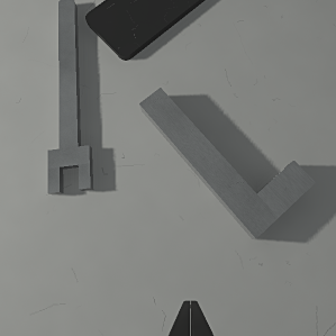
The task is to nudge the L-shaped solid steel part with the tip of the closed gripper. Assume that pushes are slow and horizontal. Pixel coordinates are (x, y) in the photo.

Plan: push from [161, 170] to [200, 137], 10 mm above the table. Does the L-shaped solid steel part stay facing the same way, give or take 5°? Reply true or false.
false
